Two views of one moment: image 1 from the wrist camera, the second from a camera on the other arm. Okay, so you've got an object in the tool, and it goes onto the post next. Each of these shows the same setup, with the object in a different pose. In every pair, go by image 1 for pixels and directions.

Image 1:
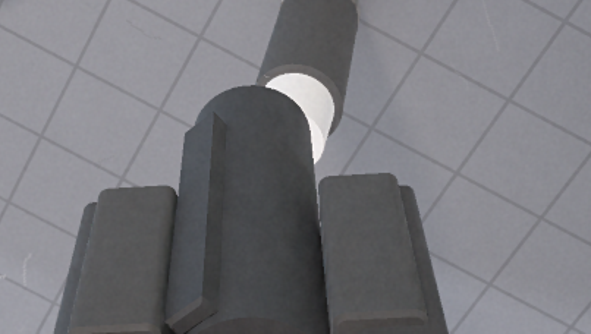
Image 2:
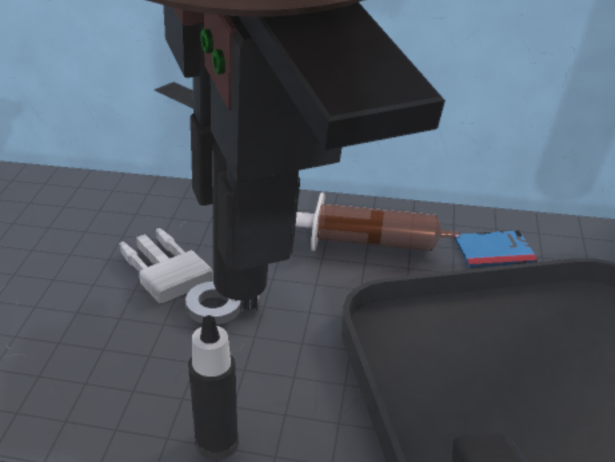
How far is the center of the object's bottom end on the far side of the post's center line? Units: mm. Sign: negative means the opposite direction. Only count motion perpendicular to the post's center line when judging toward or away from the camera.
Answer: -10
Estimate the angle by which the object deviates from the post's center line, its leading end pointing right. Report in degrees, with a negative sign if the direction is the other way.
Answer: -9
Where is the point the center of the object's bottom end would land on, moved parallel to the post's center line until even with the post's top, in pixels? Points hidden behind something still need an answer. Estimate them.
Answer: (262, 101)

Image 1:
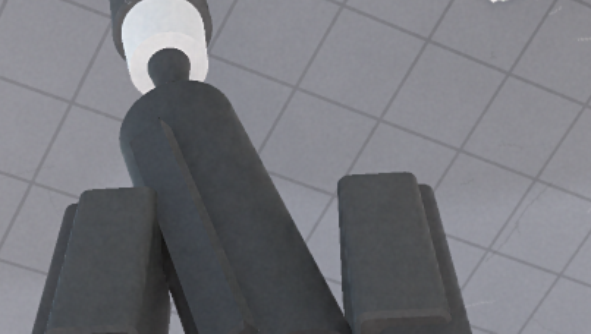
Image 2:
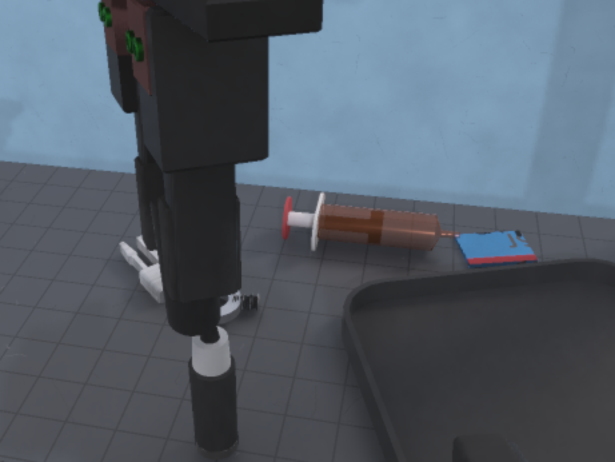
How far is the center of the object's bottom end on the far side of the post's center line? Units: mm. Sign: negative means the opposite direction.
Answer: 5
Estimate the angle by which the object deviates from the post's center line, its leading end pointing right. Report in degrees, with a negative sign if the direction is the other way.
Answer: -8
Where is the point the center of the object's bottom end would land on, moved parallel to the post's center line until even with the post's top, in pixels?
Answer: (175, 120)

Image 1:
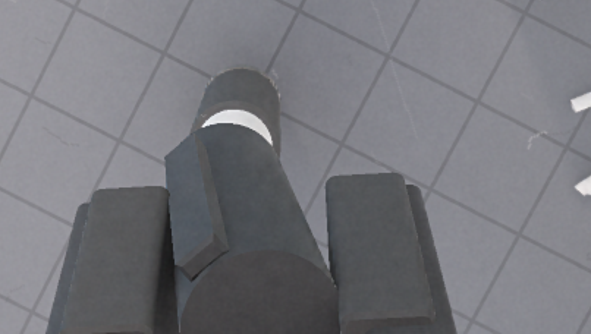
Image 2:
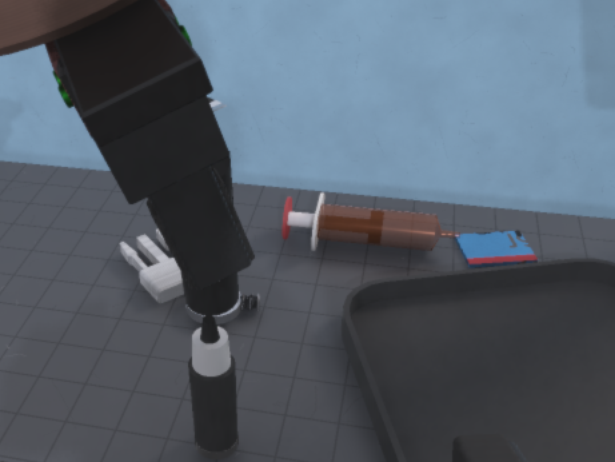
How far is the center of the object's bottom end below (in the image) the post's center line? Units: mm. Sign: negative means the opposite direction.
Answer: -2
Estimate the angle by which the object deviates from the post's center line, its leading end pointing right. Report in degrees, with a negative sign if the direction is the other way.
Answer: -7
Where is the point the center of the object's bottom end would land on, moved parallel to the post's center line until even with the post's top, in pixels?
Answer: (226, 165)

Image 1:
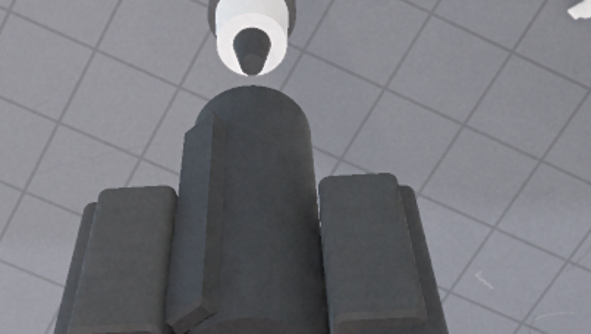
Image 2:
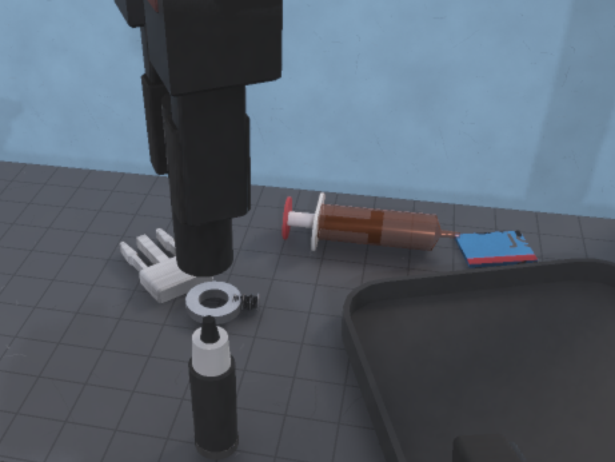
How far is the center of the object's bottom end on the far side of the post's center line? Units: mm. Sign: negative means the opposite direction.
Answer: 0
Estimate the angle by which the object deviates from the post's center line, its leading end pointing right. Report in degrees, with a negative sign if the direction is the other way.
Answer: 0
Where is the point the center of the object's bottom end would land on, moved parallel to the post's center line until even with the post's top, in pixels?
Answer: (251, 65)
